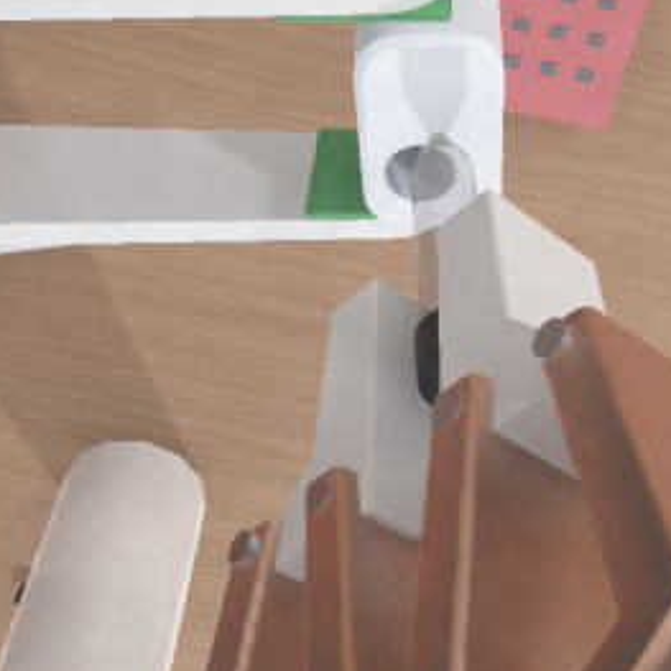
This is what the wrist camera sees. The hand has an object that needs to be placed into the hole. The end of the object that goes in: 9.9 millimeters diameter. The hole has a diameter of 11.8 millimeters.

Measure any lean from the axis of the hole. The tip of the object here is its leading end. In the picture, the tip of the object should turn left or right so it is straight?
right

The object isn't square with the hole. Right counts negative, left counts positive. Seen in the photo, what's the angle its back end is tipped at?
-3°

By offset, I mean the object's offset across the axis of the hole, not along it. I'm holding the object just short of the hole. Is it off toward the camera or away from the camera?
It's off toward the camera.

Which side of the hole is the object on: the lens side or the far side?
the lens side

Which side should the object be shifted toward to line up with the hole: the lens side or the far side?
the far side

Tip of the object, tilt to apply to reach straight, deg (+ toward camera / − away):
3°

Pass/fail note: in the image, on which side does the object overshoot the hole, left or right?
Right

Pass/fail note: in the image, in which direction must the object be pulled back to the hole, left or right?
Left
